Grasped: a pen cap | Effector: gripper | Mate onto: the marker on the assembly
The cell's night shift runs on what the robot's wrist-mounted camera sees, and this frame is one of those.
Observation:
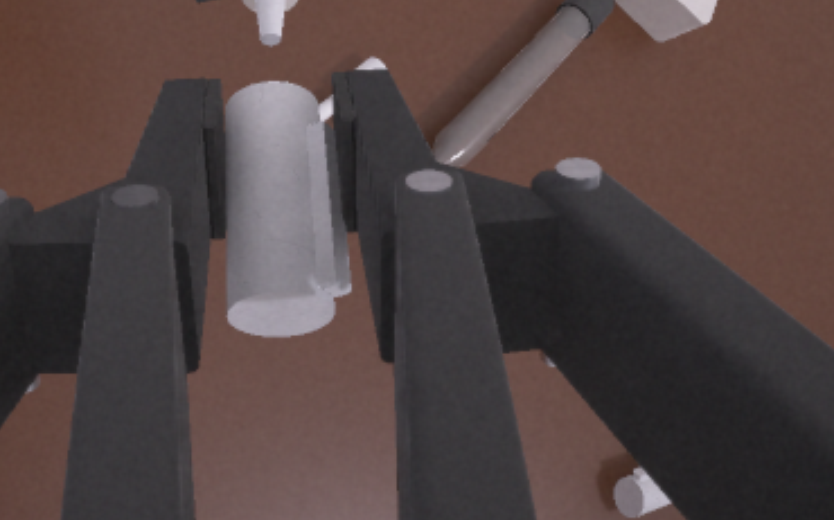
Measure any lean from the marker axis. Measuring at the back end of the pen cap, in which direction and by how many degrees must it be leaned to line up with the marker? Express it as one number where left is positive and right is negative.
+1.5°

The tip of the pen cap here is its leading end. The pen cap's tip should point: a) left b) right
b

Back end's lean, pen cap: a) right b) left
a

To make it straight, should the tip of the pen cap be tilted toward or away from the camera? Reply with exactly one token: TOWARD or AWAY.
TOWARD

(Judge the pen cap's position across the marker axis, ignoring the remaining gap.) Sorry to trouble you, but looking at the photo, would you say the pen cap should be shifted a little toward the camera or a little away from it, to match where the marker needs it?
toward

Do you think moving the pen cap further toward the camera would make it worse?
No

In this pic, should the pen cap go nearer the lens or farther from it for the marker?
Nearer
